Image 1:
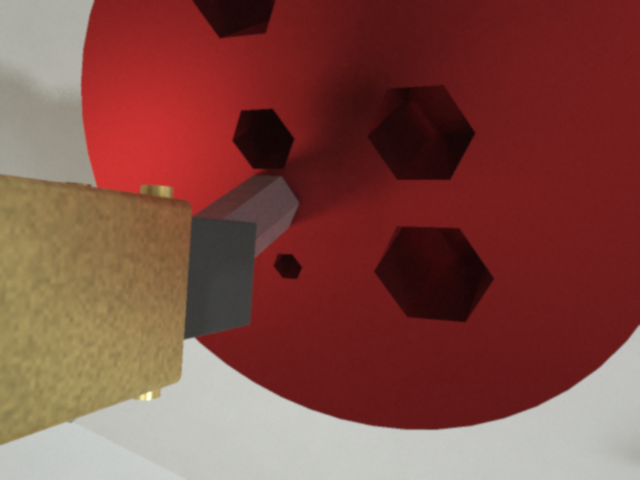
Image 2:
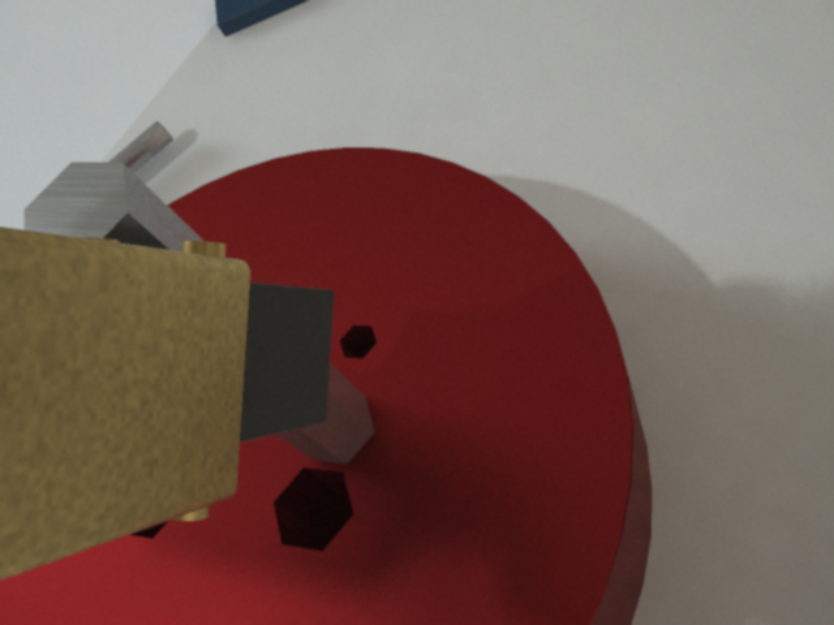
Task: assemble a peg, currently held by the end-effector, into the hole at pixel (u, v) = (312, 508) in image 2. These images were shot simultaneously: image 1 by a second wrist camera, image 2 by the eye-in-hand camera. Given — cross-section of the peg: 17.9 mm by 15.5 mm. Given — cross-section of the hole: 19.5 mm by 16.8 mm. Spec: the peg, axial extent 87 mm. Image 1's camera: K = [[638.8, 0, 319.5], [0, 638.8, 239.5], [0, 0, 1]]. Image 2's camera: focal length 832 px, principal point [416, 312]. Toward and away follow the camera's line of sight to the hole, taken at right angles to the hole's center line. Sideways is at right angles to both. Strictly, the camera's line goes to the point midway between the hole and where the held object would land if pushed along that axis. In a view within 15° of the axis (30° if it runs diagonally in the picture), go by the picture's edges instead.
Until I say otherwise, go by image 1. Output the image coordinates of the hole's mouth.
[262, 139]
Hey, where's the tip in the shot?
[270, 201]
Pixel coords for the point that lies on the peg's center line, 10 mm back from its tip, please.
[254, 214]
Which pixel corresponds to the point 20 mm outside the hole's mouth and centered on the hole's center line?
[225, 165]
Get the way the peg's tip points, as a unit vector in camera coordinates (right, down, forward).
[0.39, -0.41, 0.82]
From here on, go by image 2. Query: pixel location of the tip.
[337, 427]
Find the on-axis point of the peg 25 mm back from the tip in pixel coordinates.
[286, 384]
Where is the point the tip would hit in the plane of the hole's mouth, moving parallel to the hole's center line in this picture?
[338, 428]
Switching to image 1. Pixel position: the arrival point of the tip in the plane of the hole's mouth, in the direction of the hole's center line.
[271, 200]
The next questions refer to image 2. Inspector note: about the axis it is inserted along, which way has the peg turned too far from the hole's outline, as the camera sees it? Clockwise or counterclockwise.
clockwise
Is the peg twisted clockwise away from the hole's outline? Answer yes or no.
Yes
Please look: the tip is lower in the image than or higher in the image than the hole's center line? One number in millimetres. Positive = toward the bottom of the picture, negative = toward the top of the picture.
-17
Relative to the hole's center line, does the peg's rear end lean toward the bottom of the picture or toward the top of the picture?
down
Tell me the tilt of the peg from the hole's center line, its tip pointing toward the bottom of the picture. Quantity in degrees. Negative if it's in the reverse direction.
-1.7
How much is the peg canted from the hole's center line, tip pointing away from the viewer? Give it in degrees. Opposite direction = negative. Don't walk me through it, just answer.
1.5
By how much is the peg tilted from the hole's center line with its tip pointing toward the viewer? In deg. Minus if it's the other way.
-1.5
